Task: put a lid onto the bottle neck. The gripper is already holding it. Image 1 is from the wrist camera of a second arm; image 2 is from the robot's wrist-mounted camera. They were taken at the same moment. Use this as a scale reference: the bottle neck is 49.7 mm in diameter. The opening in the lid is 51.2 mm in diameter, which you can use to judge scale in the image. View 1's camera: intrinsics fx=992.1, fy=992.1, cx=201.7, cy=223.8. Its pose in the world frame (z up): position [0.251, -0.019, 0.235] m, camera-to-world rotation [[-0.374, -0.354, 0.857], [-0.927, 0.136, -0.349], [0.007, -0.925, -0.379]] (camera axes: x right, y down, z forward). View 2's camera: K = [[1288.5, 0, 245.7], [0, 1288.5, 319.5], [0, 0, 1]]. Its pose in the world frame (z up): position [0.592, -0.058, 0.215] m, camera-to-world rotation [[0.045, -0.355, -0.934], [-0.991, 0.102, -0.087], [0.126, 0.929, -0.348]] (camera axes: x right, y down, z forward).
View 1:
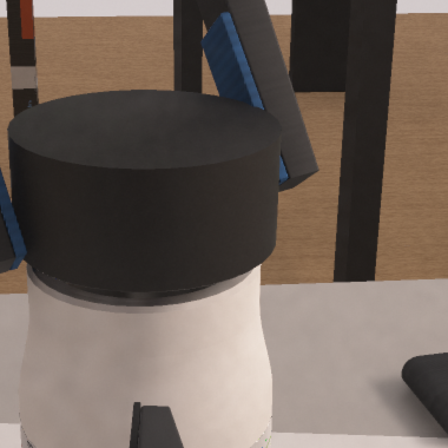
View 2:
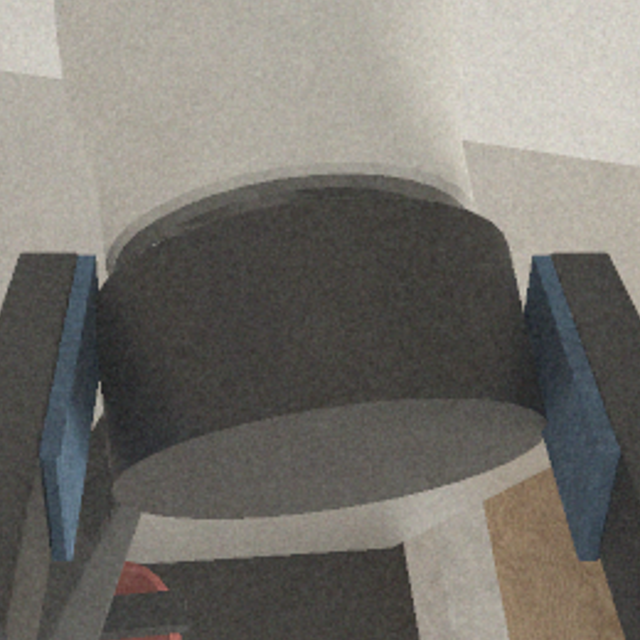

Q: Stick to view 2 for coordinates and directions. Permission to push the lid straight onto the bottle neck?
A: Yes. It's lined up and straight, so slide it straight on.
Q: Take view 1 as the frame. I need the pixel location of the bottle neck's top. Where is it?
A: (144, 255)
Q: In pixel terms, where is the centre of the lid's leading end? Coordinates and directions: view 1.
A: (146, 235)
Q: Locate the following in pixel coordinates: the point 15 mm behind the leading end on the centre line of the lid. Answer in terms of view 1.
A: (145, 168)
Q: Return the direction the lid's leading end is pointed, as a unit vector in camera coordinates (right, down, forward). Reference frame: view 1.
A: [-0.02, 0.92, 0.38]
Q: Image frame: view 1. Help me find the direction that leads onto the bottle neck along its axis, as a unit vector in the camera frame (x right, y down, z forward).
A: [-0.01, 0.93, 0.38]
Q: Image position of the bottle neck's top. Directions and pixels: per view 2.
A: (292, 257)
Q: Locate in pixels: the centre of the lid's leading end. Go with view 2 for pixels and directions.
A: (301, 288)
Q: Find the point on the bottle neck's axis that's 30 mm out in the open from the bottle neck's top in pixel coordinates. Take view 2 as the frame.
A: (325, 475)
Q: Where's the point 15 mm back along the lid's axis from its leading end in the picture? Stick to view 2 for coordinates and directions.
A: (318, 396)
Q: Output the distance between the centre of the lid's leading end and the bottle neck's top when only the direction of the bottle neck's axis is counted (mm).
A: 5
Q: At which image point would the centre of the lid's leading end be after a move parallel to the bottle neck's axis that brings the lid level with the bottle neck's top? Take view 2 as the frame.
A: (296, 257)
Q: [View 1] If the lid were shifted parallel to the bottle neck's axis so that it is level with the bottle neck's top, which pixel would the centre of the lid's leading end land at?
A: (146, 255)
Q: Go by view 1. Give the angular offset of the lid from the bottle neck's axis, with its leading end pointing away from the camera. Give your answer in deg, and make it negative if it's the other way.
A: 0
